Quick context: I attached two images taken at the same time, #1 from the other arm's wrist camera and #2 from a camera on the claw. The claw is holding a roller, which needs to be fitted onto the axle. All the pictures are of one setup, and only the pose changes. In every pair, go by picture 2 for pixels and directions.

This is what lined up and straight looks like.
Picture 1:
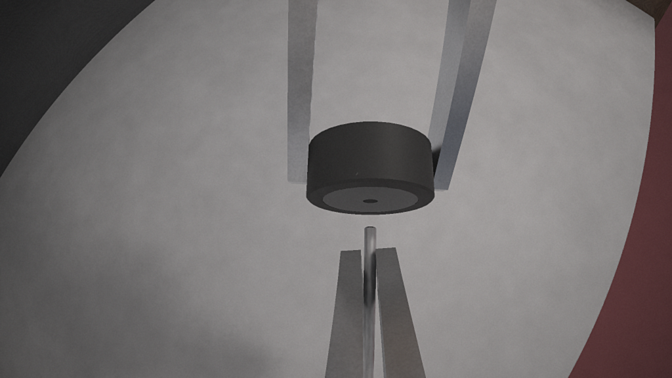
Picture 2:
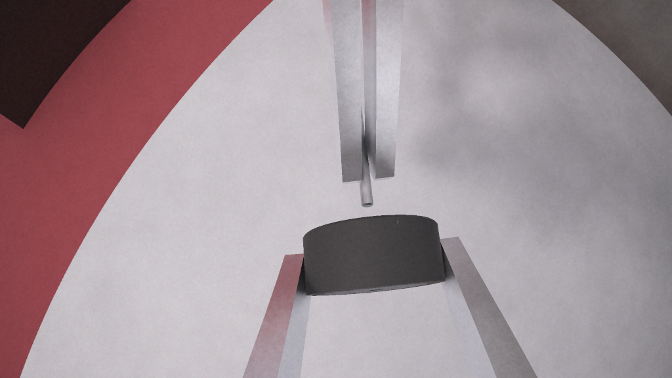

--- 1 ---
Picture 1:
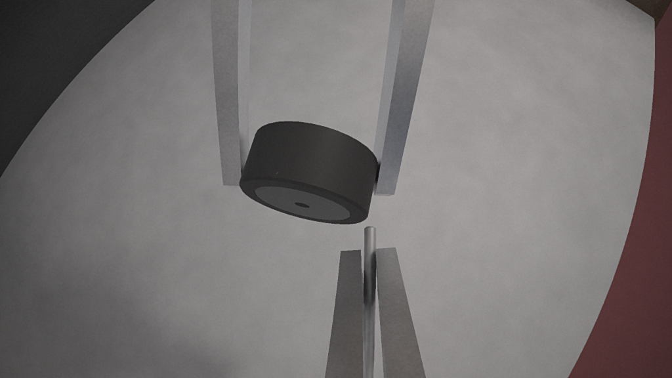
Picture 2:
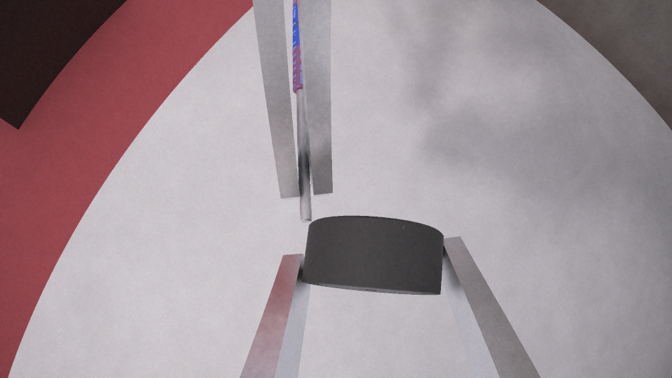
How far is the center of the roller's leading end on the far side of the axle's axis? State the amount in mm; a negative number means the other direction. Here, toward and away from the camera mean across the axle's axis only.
-3.1

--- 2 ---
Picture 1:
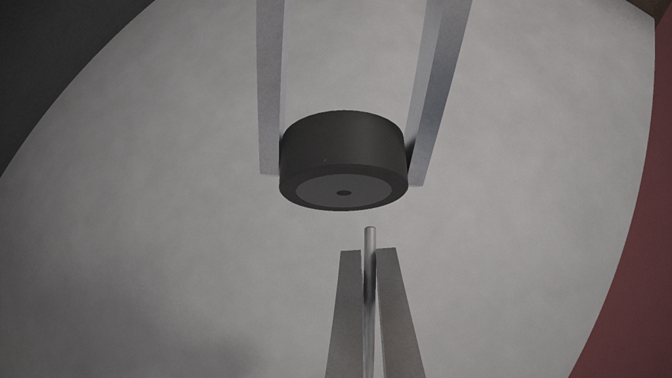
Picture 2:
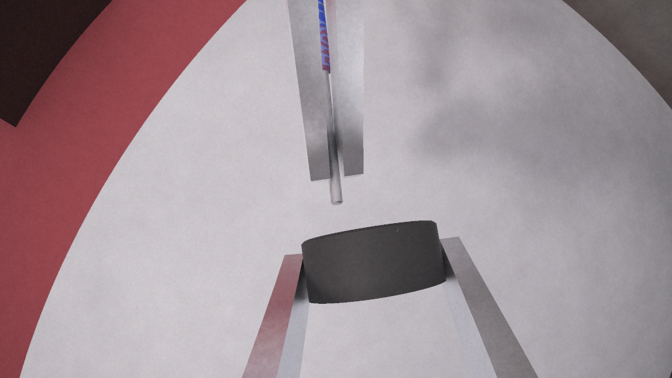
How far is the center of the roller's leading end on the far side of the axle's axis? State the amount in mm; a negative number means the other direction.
-0.8
